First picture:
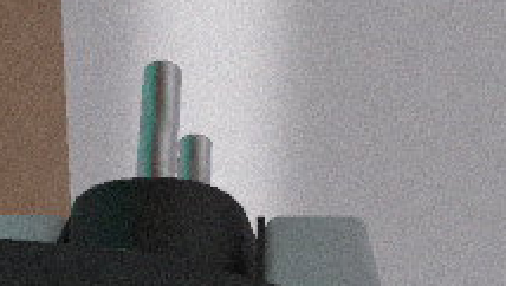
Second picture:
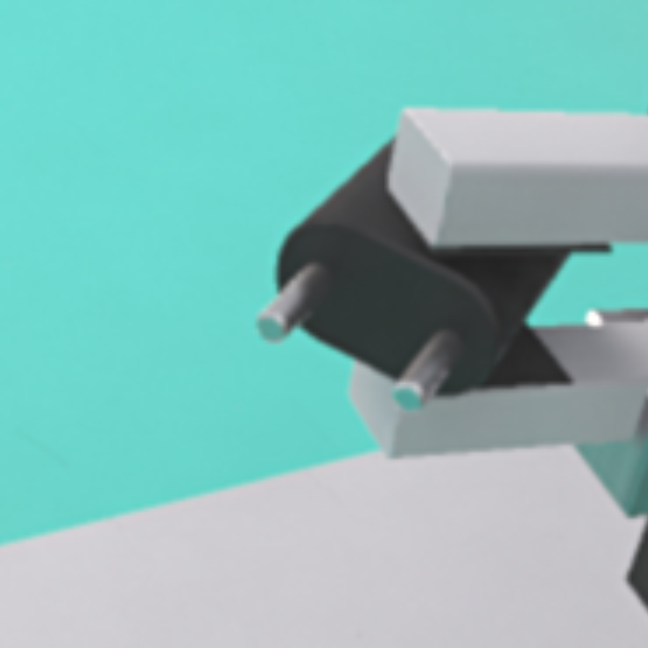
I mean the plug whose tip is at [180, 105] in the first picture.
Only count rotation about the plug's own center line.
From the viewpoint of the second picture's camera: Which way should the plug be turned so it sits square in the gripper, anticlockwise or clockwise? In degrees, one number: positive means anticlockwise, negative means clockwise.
+8
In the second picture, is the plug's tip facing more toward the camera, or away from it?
Toward
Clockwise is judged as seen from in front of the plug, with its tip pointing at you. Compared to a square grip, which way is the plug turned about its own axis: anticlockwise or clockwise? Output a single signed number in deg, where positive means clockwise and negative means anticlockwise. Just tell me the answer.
+8
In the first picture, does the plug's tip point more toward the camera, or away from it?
Away
